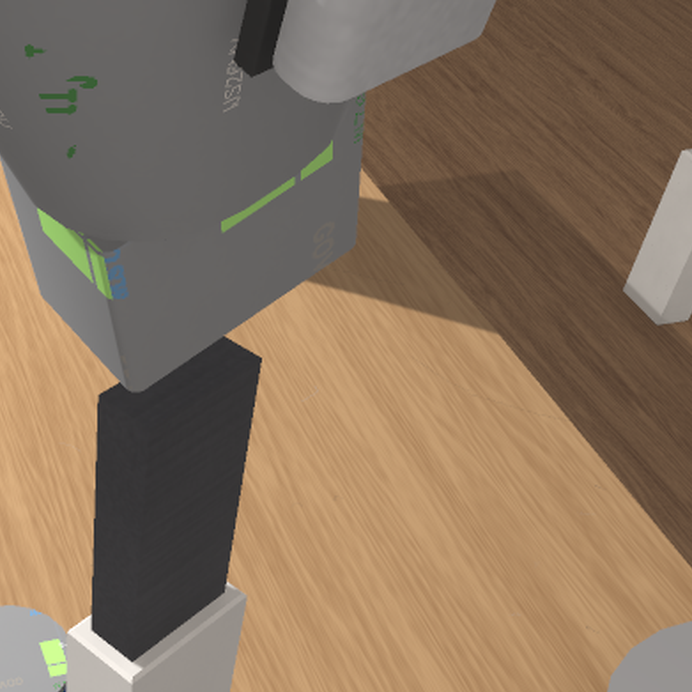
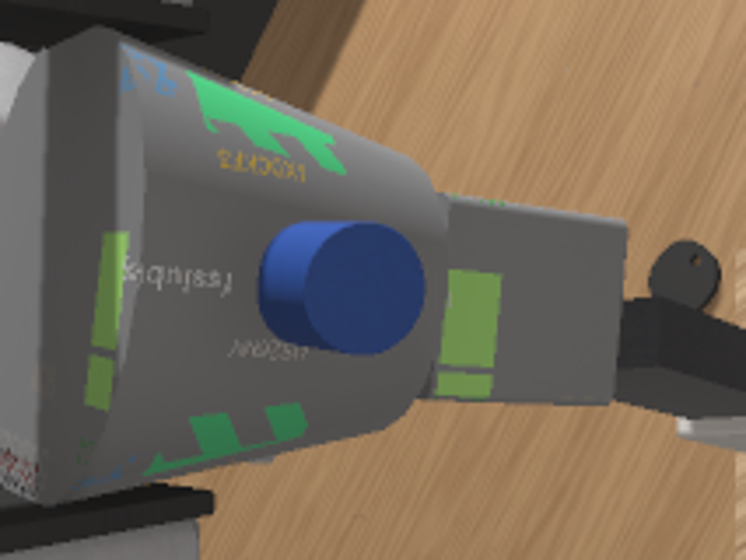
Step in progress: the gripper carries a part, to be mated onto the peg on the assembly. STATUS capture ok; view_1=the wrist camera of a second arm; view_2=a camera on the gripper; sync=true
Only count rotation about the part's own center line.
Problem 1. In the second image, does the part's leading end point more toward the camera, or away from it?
Away

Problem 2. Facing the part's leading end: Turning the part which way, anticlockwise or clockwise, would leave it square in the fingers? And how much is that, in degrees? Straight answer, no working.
Clockwise, 2°

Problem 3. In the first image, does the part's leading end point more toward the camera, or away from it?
Away
